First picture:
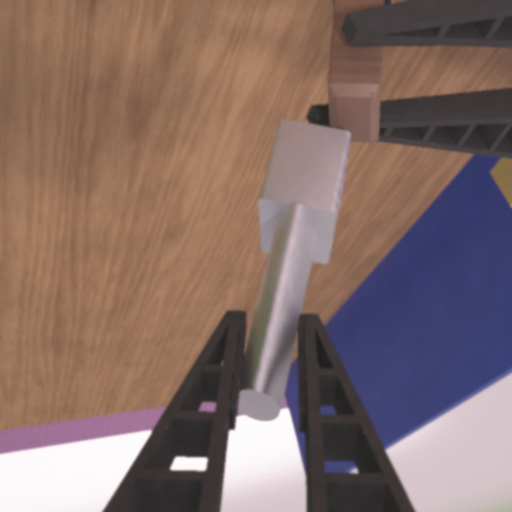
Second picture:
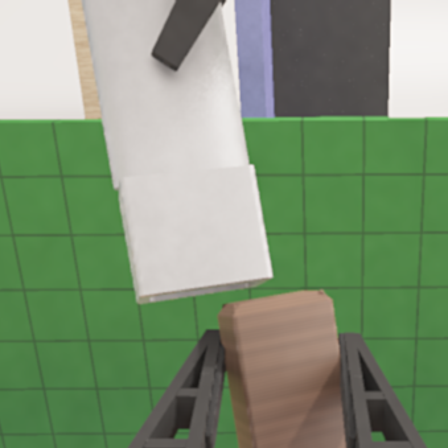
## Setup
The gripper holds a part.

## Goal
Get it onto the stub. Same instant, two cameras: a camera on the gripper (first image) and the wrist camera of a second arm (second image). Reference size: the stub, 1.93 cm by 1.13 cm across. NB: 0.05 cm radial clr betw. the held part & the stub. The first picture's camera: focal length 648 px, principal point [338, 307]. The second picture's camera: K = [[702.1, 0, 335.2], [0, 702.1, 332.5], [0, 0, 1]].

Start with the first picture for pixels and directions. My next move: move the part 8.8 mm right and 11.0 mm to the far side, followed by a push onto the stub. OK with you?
No. That move goes the wrong way. Swing the part's back end 6 degrees right, pivoting on its leading end. Roll it 6 degrees counterclockwise, as seen from its back end. Shift the part 8.8 mm right and 11.0 mm to the near side. Then push it straight on.

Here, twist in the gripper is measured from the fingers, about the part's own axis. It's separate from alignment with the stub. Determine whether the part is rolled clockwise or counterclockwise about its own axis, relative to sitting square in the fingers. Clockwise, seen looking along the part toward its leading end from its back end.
Counterclockwise

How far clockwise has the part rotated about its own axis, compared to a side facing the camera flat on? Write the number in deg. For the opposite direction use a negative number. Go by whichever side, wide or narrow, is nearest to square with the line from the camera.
-5
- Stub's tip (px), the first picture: [353, 120]
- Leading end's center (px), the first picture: [313, 156]
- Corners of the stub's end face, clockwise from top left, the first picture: [332, 93], [375, 95], [373, 144], [334, 143]
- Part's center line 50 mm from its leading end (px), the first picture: [269, 354]
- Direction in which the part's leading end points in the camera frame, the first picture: [0.17, -0.91, 0.39]
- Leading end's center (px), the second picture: [203, 291]
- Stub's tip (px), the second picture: [272, 297]
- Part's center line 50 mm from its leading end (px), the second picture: [158, 31]
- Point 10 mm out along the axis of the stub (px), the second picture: [264, 243]
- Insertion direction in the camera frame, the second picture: [0.14, 0.98, 0.12]
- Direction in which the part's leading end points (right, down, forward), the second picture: [0.17, 0.99, 0.01]
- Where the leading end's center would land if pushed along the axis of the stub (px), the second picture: [205, 305]
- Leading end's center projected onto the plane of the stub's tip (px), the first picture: [313, 147]
